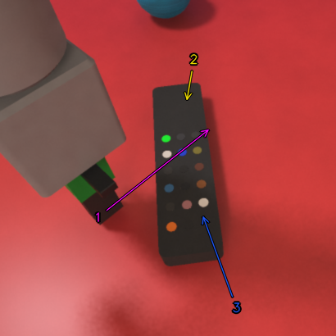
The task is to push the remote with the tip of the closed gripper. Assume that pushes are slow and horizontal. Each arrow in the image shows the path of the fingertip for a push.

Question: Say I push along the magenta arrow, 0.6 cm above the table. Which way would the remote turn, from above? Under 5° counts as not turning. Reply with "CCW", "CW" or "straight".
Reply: CW
